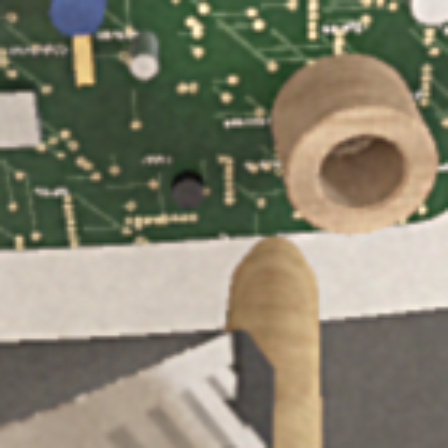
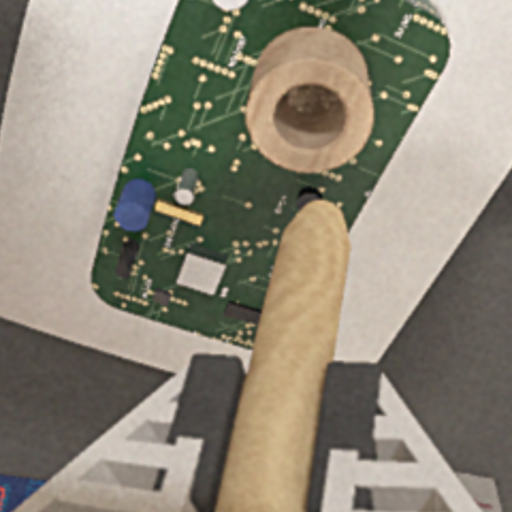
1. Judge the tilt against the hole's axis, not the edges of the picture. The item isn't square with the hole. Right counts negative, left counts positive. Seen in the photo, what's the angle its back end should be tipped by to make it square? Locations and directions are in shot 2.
-9.1°
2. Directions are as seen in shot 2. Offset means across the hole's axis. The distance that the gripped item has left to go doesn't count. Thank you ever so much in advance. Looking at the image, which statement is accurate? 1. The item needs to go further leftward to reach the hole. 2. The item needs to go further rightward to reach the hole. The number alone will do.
1
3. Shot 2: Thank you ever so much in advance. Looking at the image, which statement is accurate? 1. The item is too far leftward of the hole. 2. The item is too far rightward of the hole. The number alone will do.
2
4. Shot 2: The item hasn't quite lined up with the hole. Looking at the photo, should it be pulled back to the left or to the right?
It should be pulled back to the left.
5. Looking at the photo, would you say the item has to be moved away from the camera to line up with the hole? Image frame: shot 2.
No
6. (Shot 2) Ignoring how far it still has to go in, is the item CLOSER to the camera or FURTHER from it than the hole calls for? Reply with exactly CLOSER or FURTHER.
FURTHER
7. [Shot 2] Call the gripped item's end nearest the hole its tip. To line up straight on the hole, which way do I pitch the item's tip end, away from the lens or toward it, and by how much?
Away from the lens, 5.8°
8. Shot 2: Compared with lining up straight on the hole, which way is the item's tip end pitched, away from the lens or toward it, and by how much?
Toward the lens, 5.8°
